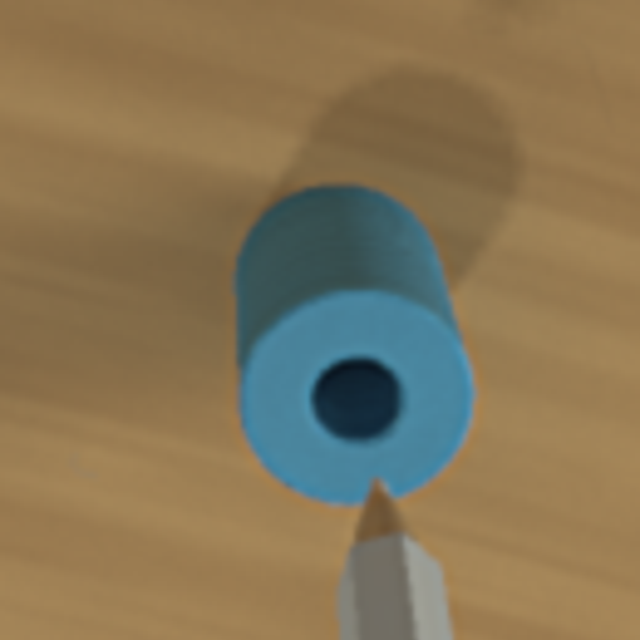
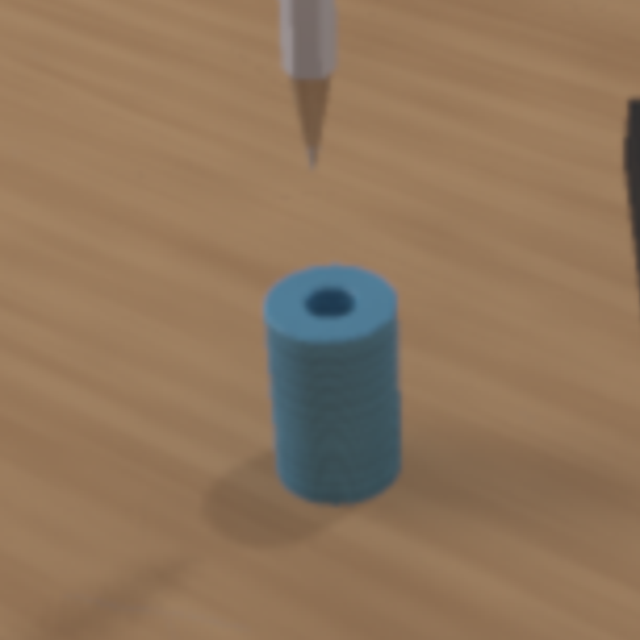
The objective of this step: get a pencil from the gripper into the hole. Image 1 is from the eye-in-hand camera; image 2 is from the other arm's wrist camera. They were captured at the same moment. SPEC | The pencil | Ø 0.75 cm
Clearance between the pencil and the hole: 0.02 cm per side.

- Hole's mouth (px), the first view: (356, 401)
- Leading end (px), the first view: (376, 481)
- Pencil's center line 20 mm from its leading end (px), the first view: (391, 607)
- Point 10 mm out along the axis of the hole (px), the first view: (363, 446)
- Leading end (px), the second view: (313, 168)
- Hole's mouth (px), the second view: (330, 301)
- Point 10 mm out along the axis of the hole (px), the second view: (327, 246)
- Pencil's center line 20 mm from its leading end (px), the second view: (308, 40)
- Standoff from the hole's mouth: 25.8 mm
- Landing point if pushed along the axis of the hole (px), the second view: (321, 315)
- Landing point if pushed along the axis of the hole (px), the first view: (356, 359)
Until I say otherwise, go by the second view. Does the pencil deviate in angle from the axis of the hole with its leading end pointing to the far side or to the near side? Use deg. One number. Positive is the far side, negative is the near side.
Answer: -1
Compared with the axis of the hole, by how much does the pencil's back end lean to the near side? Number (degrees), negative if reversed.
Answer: -1
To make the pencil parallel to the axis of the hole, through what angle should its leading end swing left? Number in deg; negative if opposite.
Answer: -1
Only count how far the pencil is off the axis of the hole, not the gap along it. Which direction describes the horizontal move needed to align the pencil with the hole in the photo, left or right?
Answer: Right
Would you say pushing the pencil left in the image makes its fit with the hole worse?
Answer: Yes
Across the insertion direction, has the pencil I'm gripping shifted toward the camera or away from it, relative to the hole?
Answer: It has shifted toward the camera.
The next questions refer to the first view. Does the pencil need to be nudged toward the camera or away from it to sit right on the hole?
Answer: Away from it
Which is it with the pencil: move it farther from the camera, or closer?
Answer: Move it farther from the camera, 3.8 mm.
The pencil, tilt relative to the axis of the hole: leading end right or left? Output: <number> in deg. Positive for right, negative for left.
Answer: +1
